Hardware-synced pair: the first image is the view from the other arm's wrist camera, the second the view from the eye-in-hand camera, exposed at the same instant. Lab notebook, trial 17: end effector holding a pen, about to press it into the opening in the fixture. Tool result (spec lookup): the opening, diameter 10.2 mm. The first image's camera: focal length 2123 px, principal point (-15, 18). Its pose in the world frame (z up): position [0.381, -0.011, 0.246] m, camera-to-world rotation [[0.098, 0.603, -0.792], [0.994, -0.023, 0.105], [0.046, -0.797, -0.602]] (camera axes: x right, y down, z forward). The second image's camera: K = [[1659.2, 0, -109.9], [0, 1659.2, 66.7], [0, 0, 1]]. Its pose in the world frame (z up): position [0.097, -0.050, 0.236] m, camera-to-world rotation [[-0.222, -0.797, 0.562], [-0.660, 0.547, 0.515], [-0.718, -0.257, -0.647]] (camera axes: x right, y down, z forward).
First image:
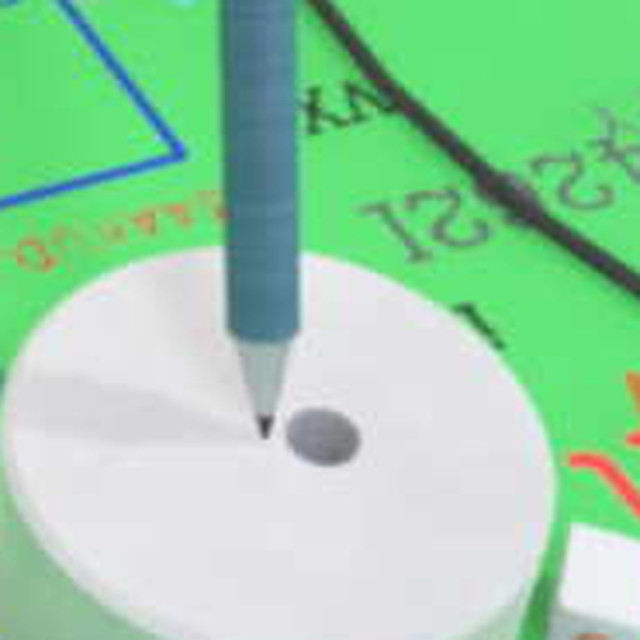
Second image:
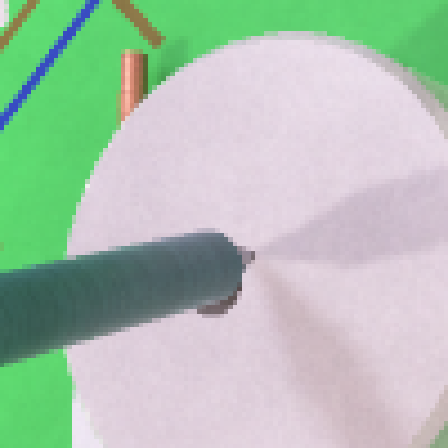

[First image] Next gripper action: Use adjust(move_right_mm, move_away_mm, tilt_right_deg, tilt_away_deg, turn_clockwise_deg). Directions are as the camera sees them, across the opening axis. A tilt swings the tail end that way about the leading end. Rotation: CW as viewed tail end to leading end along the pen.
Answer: adjust(7.1, 2.8, 10, -18, 0)
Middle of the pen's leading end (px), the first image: (265, 438)
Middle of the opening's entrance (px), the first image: (322, 436)
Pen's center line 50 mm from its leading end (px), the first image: (258, 75)
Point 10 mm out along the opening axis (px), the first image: (333, 383)
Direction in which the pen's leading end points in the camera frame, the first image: [0.06, 0.95, 0.30]
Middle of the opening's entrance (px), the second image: (213, 281)
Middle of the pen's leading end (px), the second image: (252, 255)
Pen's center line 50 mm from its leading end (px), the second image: (96, 294)
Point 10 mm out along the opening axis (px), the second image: (171, 269)
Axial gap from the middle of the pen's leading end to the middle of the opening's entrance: 0.3 mm
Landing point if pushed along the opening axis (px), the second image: (253, 255)
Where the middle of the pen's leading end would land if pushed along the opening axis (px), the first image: (265, 440)
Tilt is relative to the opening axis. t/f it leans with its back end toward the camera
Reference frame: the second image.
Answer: true
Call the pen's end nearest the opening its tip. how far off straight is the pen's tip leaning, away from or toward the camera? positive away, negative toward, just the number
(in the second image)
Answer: +17°
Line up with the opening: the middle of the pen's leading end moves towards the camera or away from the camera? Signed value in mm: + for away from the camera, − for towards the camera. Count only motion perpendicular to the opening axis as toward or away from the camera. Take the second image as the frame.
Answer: 5.5
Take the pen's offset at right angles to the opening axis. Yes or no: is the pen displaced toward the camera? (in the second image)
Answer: Yes
